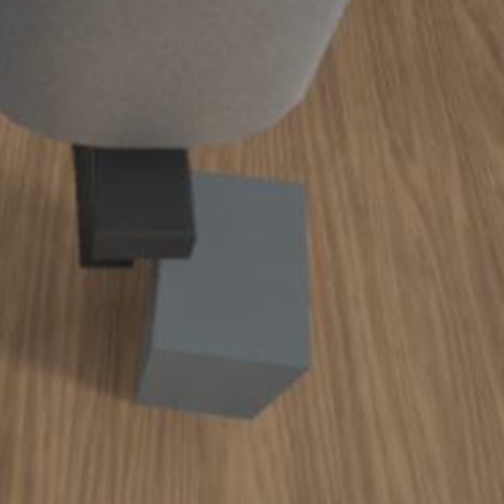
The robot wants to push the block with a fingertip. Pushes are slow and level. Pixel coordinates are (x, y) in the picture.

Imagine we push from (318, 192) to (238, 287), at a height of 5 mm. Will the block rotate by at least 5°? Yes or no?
No
